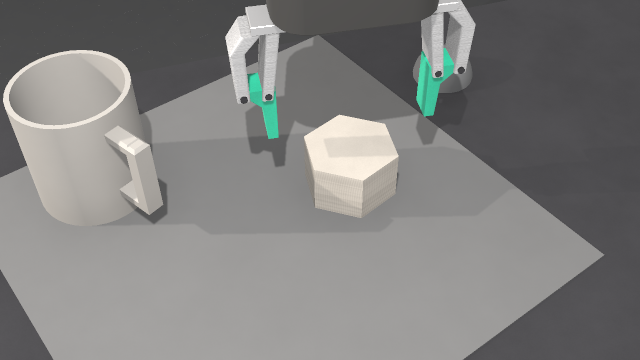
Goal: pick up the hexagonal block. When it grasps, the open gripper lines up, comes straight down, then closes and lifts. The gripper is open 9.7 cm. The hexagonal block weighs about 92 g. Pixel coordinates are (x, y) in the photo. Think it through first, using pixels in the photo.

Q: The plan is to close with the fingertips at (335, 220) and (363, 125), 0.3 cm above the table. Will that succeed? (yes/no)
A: Way in: clear.
The fingers overlap it by 3.3 cm from their tips.
Width at the pads: 5.7 cm
Once gripped, the pads press on it head-on.
Weight: about 92 g
Center of mass: (350, 165), 0.2 cm horizontally from the middle of where it's gripped
The pads can hold that.
Answer: yes
